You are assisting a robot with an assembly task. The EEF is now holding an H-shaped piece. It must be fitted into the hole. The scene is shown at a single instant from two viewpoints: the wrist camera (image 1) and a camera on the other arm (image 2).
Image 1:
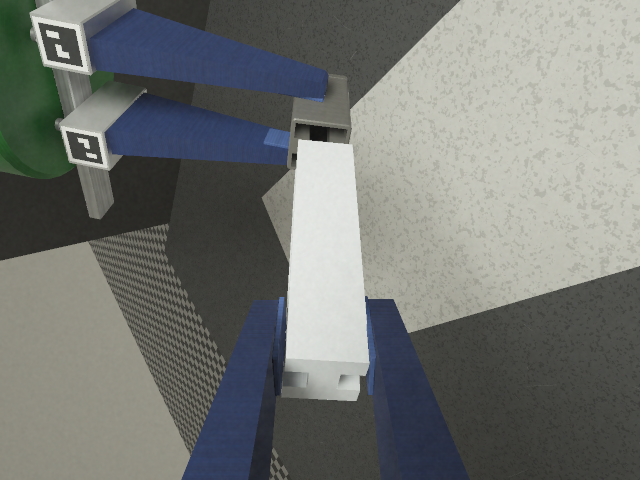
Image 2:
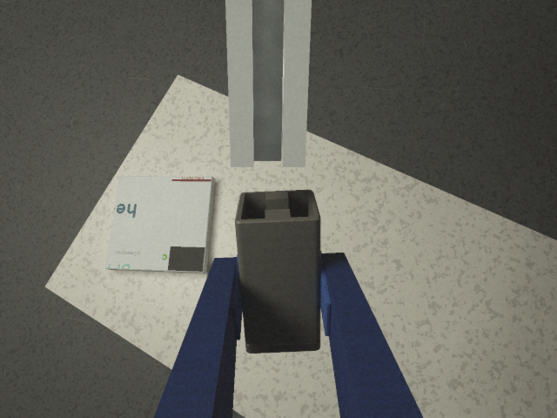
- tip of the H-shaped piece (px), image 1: [322, 164]
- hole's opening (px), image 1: [318, 148]
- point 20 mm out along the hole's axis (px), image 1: [317, 182]
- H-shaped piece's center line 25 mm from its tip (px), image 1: [322, 216]
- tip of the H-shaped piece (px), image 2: [267, 157]
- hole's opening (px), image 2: [277, 204]
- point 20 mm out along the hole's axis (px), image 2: [273, 125]
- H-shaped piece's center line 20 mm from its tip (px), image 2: [267, 71]
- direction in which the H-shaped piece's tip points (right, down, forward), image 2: [-0.01, 0.93, 0.37]
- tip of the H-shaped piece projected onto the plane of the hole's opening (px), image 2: [269, 202]
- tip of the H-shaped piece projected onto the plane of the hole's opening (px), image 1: [322, 144]

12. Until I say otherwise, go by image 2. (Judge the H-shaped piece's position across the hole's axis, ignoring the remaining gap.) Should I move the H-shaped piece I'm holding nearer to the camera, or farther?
I should move it nearer.

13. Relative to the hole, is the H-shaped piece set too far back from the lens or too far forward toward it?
Too far back from the lens, 1 mm.

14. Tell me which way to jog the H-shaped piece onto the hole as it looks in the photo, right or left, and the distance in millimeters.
Right, 2 millimeters

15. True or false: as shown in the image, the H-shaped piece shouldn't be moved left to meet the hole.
True

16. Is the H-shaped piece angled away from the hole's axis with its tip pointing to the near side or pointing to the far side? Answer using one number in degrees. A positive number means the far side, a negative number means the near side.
-1

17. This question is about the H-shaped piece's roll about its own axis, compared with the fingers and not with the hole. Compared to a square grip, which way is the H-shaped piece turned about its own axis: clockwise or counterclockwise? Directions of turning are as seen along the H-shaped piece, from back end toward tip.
clockwise

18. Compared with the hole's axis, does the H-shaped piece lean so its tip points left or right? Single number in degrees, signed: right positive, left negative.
-3

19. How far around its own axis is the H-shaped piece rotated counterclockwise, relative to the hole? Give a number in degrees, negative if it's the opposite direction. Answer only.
+1

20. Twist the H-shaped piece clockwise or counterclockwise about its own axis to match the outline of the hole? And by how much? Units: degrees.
1° clockwise
